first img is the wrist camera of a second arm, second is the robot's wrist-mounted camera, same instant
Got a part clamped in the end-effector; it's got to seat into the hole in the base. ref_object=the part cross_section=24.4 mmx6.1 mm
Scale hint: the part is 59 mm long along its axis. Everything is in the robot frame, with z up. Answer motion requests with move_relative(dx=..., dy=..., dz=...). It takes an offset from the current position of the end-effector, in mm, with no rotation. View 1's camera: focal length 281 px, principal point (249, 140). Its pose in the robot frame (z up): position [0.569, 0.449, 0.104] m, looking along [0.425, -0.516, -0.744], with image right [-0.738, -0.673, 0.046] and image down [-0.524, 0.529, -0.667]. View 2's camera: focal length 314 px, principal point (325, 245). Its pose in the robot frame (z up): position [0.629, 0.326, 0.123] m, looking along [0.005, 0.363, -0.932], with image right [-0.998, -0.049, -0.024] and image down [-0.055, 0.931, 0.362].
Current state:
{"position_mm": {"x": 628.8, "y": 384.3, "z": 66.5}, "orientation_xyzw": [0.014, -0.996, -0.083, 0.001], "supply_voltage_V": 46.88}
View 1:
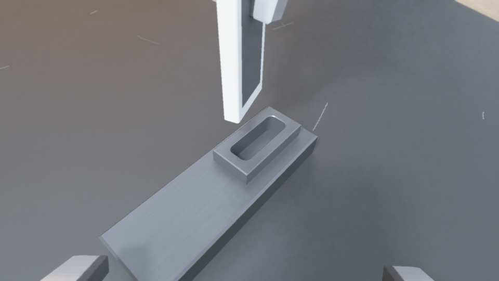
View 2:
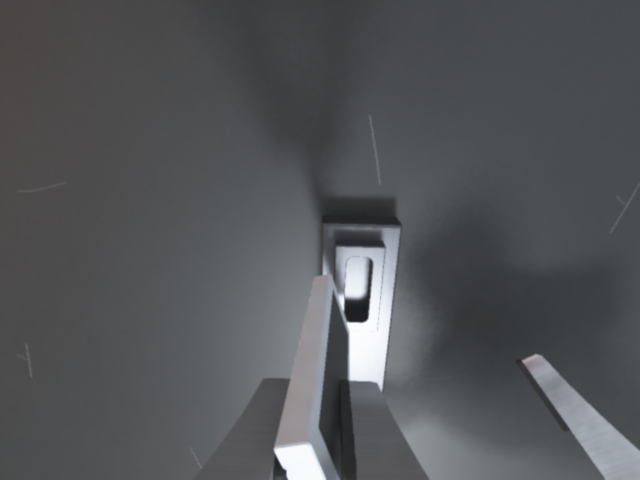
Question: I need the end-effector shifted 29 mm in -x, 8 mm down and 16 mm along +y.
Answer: move_relative(dx=-29.0, dy=16.0, dz=-8.0)
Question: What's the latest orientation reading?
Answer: [0.014, -0.996, -0.083, 0.001]
